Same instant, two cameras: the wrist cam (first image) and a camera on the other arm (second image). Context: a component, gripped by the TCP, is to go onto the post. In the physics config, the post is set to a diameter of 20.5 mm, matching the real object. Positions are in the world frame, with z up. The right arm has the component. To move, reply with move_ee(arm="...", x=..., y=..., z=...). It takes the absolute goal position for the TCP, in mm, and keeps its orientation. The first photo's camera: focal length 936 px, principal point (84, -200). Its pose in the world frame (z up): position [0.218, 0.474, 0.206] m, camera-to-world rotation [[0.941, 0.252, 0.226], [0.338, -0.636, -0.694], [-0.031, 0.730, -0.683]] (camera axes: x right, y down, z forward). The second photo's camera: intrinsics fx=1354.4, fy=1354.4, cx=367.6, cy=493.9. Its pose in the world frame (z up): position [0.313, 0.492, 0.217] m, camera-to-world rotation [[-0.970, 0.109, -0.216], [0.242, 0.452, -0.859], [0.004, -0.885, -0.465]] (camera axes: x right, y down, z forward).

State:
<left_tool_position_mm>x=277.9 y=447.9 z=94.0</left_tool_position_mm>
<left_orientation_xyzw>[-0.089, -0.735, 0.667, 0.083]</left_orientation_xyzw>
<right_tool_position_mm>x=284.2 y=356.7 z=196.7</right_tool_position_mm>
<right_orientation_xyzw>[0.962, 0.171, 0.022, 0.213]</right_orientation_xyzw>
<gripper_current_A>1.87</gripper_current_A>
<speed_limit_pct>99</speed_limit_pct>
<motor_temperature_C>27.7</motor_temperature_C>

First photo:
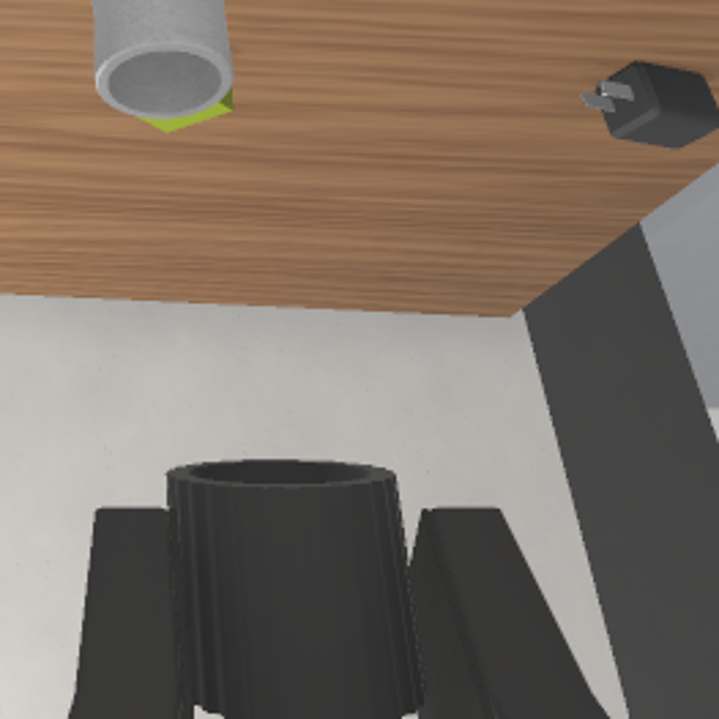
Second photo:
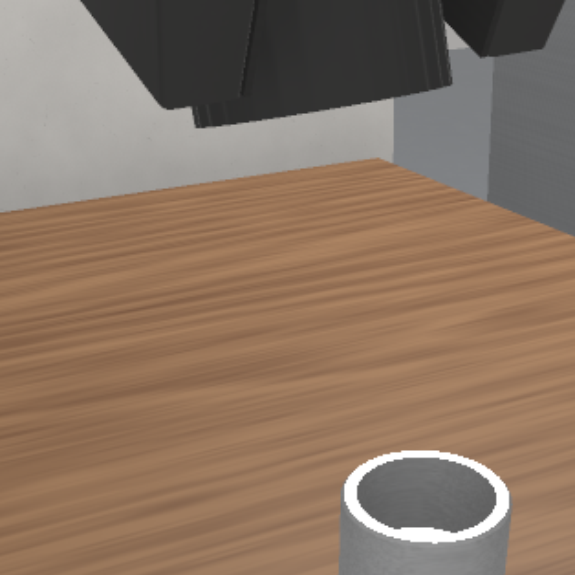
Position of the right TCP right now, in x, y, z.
x=284.2 y=356.7 z=196.7
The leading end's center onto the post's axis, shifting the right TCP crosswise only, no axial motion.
move_ee(arm="right", x=271.9, y=360.1, z=196.3)
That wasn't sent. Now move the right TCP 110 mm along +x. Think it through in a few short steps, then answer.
Now at x=284.2 y=356.7 z=196.7
Move by x=110.0 y=0.0 z=0.0
x: 284.2 + 110.0 = 394.2
y: 356.7 + 0.0 = 356.7
z: 196.7 + 0.0 = 196.7
Answer: move_ee(arm="right", x=394.2, y=356.7, z=196.7)
